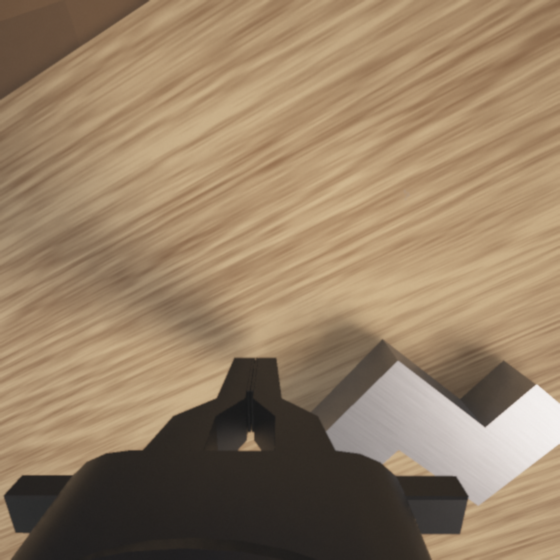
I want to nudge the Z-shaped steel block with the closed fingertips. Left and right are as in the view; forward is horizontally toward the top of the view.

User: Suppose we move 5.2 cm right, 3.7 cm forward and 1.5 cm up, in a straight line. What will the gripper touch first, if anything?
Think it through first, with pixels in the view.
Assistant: Path of the gripper's tip: (255, 375) to (411, 301)
Height above the table: 1.2 cm to 2.7 cm
Nothing is in the way.
Answer: Nothing
